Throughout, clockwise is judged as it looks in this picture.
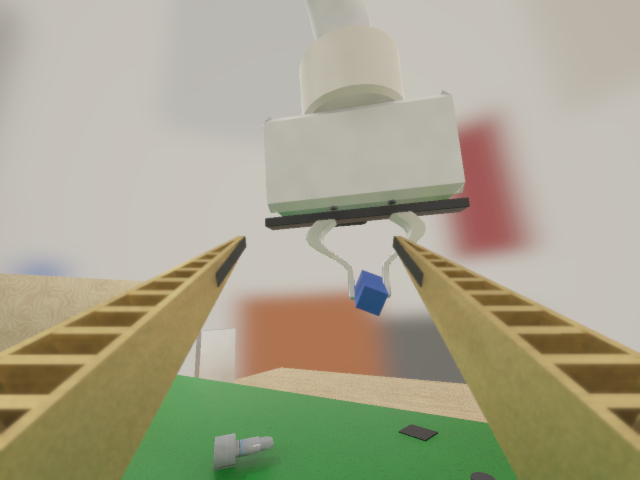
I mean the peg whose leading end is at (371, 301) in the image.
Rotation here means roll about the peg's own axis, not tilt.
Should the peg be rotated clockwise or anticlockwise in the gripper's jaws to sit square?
anticlockwise

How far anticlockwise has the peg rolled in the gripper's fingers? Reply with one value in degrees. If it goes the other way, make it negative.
-25.8

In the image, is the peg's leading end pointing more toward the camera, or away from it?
toward
